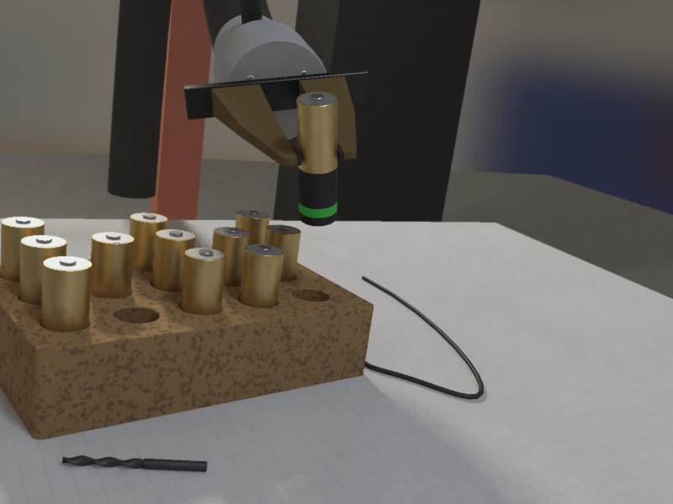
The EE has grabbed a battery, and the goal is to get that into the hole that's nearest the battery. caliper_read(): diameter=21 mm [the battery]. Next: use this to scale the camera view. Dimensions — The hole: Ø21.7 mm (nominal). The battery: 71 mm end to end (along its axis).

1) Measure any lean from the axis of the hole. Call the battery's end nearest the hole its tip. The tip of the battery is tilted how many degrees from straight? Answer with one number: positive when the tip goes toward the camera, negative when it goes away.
-16°
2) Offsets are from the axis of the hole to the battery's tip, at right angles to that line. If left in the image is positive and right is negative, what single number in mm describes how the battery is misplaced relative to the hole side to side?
+1.5 mm
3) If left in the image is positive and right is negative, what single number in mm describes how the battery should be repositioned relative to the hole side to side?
-1.5 mm
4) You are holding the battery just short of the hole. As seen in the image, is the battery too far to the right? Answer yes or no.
No
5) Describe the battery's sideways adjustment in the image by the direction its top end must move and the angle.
Right, 7°
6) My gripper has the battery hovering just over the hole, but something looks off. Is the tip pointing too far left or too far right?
Too far right.
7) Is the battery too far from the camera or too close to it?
Too far from the camera, by 4.5 mm.
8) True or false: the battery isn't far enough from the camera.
False
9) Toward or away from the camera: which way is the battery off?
Away from the camera
